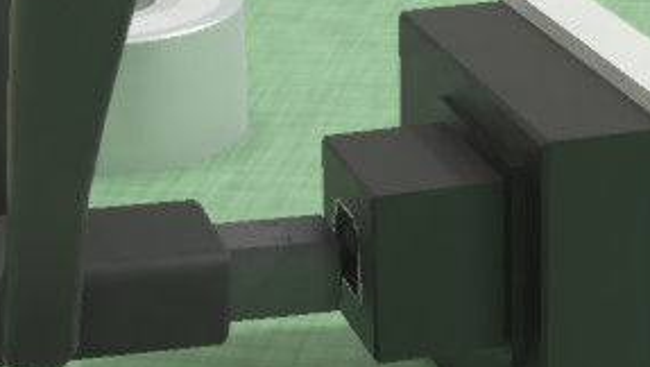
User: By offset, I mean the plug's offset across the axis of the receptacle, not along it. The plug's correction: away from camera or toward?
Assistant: Toward the camera.
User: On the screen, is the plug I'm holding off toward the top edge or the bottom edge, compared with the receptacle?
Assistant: bottom
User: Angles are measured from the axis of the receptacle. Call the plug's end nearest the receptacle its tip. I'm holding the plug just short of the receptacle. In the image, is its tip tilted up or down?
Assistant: Down
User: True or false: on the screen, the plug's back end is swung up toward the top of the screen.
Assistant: True
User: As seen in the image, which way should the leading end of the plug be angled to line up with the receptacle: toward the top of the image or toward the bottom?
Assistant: top
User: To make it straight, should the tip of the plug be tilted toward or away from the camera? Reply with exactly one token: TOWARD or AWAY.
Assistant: TOWARD
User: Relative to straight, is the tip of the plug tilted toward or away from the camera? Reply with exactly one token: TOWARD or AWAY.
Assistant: AWAY
